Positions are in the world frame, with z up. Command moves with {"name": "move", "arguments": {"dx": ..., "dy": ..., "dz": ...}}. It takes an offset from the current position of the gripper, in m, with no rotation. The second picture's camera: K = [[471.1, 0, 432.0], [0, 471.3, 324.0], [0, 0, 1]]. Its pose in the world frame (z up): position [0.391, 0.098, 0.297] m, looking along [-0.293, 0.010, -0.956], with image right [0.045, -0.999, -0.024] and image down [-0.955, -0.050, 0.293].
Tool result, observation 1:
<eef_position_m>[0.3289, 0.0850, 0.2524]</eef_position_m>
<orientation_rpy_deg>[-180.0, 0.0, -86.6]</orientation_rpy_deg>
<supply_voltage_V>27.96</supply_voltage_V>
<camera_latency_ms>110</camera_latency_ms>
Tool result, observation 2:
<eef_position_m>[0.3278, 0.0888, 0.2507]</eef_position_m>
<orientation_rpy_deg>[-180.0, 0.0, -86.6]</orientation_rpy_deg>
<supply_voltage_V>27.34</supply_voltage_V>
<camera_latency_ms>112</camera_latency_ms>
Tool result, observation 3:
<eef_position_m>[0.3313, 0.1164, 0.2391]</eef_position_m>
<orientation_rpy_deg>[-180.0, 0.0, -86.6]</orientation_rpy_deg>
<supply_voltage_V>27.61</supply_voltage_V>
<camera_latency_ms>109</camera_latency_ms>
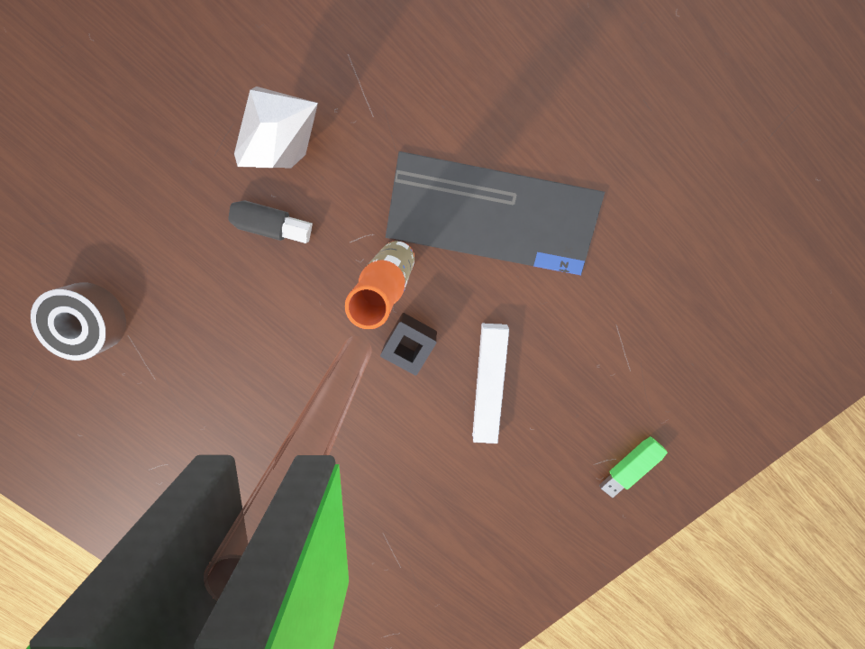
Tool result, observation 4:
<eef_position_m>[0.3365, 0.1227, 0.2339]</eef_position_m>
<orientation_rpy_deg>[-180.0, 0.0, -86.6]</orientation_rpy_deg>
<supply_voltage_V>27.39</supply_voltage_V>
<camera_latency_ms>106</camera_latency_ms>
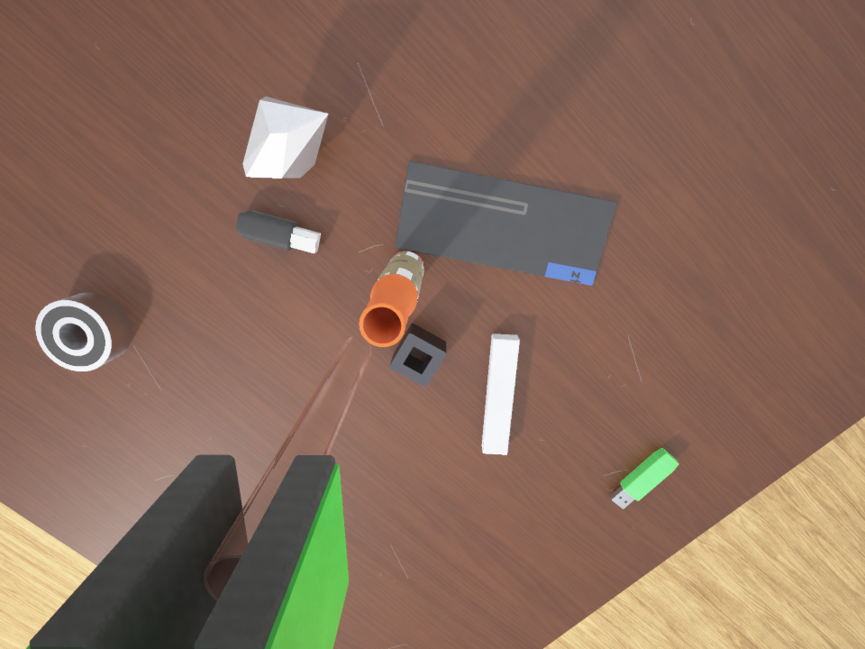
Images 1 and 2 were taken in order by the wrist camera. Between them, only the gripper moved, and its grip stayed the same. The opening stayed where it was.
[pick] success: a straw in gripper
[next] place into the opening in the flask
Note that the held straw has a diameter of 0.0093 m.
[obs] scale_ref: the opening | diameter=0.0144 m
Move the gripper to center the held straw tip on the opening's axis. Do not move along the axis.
{"name": "move", "arguments": {"dx": 0.0001, "dy": -0.0046, "dz": 0.0000}}
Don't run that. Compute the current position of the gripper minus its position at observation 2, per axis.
[0.0087, 0.0339, -0.0168]
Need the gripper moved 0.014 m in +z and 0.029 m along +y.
{"name": "move", "arguments": {"dx": 0.0000, "dy": 0.0290, "dz": 0.0140}}
